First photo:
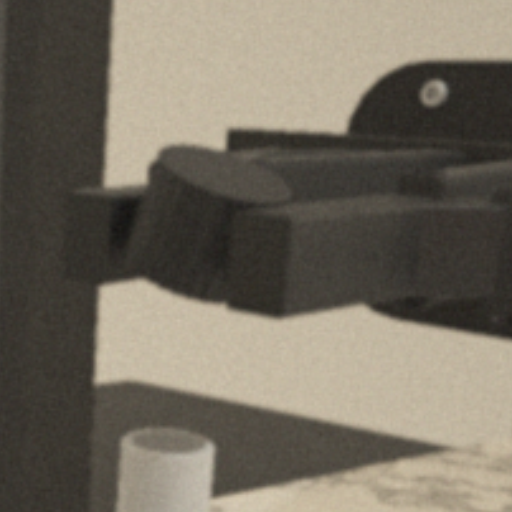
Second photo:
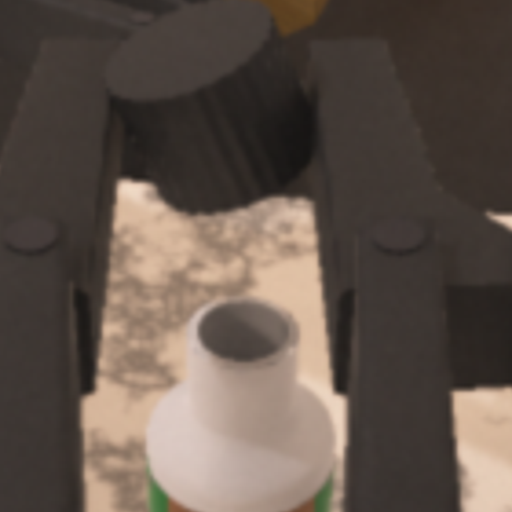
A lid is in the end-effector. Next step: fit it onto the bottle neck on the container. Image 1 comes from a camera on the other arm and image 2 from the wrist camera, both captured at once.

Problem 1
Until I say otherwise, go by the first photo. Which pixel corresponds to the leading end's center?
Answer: (186, 271)

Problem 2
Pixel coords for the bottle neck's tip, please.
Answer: (167, 442)

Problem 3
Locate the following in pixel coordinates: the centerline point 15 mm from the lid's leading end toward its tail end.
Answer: (224, 174)

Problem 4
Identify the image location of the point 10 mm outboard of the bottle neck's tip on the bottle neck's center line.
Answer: (172, 377)

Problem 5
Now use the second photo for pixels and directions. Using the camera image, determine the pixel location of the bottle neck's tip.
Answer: (243, 330)

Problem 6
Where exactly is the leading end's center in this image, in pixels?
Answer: (237, 159)

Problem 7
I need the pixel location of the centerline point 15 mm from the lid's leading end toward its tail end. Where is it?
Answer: (188, 48)

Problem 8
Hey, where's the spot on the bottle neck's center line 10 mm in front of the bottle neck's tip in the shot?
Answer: (244, 268)

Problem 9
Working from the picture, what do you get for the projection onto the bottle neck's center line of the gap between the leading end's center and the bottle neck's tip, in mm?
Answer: 25.9 mm

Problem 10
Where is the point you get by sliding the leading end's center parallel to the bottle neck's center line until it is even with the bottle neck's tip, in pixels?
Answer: (235, 331)

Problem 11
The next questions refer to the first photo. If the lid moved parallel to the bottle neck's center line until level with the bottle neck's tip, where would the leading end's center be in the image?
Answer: (173, 443)

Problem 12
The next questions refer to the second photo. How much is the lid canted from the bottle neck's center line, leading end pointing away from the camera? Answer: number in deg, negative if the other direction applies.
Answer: -0.2

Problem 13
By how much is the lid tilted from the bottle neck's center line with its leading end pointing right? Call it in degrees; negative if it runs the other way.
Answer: 20.6

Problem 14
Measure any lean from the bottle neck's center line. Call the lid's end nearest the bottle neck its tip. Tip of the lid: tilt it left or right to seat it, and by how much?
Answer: Left by 20.6°

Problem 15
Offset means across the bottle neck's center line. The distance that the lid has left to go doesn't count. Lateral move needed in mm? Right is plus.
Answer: 0.9 mm
